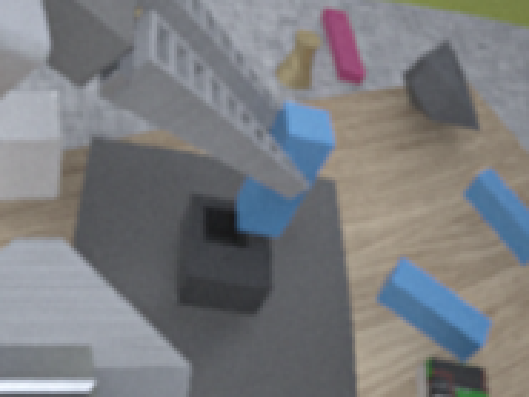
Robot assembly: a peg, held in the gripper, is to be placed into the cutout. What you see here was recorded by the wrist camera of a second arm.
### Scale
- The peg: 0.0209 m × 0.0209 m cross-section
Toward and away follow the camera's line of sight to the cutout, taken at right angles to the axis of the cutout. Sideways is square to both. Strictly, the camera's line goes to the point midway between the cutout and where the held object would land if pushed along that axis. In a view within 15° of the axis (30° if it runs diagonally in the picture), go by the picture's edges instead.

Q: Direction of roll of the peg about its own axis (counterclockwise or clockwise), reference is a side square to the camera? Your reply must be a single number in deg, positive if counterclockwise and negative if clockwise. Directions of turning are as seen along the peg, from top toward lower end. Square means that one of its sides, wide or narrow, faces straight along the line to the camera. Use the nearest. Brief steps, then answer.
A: Across its lower end, its midline runs from [238, 213] to [276, 221]
Square to the camera, that would run from [240, 207] to [275, 227]
So it's rolled about 25° counterclockwise
Answer: 25
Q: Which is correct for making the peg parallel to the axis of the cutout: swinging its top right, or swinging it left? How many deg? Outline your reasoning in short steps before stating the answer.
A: Lower end at [257, 217]
50 mm back along its center line: [295, 149]
If it were straight, that would be at [290, 148]
The difference has a component of 5.1 px right
At about 2.29 px/mm, that's 5.1 / 2.29 = 2.2 mm
Its top leans asin(2.2 / 50) = 3° that way, so its lower end points left
Answer: left, 3°
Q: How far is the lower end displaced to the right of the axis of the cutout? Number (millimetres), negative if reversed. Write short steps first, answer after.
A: Lower end at [257, 217], cutout at [226, 225]
Gap along the axis ≈ 11.8 mm
Pushed straight in, it lands at [250, 231]
Its miss has a component of 24.5 px right
Scale that way ≈ 1.97 px/mm
Offset = 24.5 / 1.97 = 12.4 mm
Answer: 12.4
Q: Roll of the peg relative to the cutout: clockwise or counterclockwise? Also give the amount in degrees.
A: counterclockwise, 1°
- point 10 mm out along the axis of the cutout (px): [231, 213]
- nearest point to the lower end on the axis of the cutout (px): [232, 211]
